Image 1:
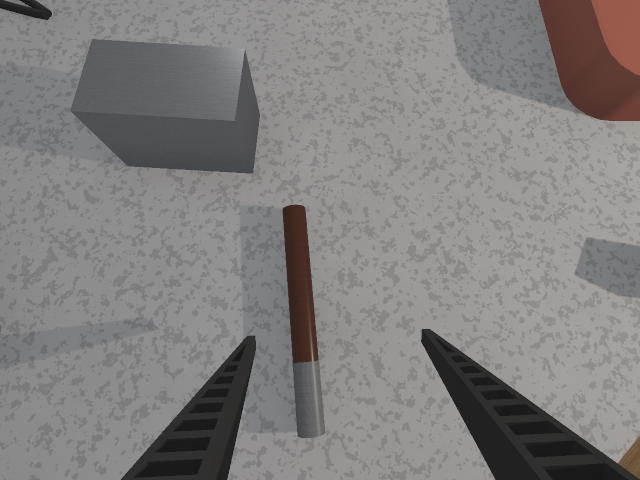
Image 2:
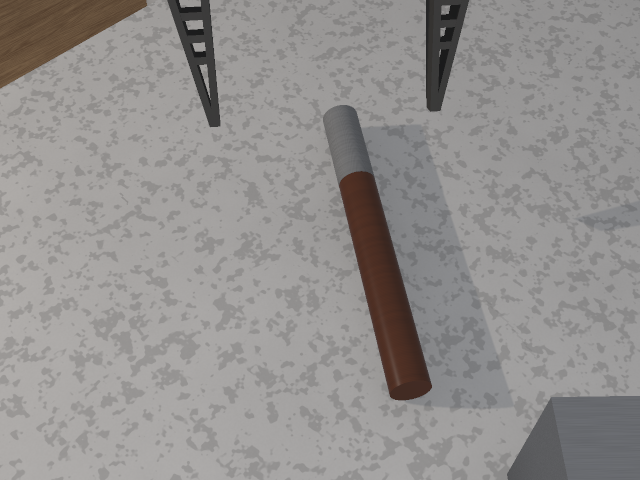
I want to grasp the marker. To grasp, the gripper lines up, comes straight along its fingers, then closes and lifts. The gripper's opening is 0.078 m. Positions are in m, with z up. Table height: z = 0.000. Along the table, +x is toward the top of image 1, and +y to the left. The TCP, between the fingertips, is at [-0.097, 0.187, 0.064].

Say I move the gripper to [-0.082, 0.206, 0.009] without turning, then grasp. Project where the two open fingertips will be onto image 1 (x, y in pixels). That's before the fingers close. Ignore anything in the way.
[240, 316] and [364, 312]

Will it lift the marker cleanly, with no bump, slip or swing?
Yes.

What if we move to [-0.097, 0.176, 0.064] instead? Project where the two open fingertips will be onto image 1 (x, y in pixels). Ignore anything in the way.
[281, 341] and [446, 335]

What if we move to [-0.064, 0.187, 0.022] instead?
[269, 284] and [396, 280]

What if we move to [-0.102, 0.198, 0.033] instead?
[244, 351] and [386, 346]

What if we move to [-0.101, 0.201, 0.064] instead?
[226, 351] and [394, 344]

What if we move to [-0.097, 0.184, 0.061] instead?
[263, 341] and [426, 335]

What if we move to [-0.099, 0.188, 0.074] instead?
[250, 346] and [426, 339]

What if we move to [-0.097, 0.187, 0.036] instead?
[263, 342] and [406, 336]
